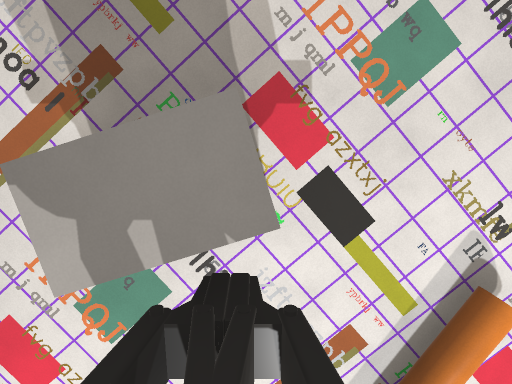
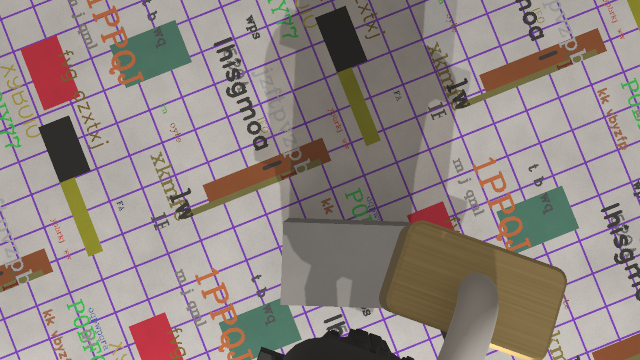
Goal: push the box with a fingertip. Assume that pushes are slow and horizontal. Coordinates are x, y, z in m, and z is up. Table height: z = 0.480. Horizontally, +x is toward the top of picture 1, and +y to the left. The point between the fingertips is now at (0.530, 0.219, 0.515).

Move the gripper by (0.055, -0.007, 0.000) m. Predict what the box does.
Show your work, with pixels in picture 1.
The push goes from (231, 298) to (246, 167).
In picture 1, it goes mostly up.
The center of mass is at (169, 185).
The push's line passes right of the center of mass.
Pushing up, right of the center of mass, turns it counterclockwise.
Answer: It slides, and turns counterclockwise by about 30° (seen from above).

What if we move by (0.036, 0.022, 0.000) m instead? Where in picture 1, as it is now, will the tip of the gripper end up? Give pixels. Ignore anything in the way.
(175, 213)
